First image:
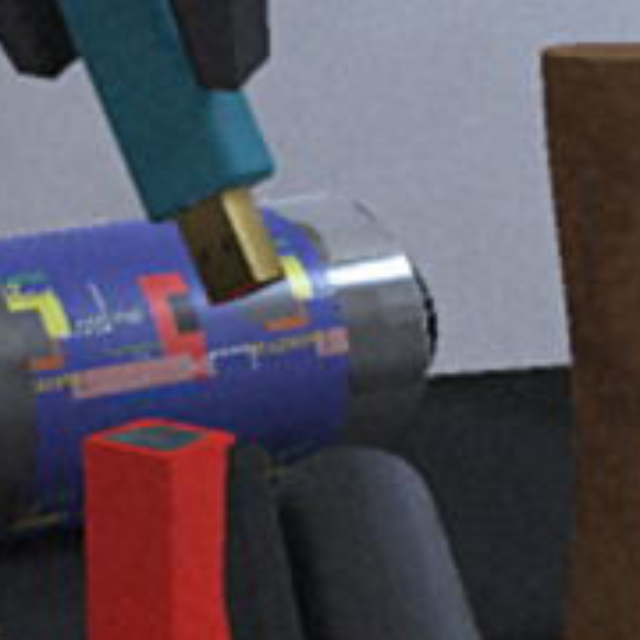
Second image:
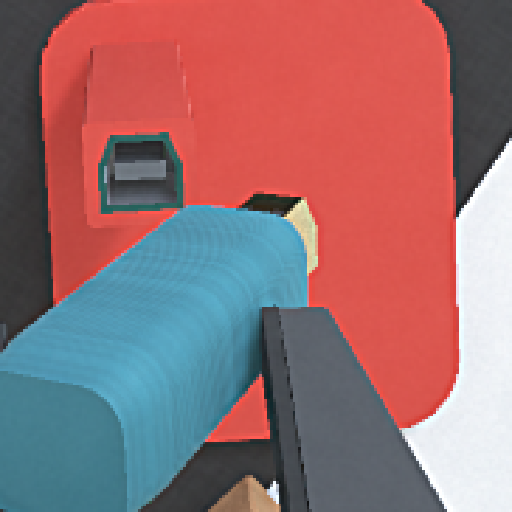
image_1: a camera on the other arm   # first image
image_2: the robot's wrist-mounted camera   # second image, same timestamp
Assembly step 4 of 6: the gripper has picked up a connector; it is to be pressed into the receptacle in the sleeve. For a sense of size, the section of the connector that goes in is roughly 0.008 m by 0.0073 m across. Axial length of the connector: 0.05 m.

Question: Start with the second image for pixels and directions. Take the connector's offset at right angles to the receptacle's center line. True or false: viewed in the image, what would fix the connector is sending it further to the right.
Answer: False
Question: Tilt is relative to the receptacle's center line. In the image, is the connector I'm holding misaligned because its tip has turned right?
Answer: Yes
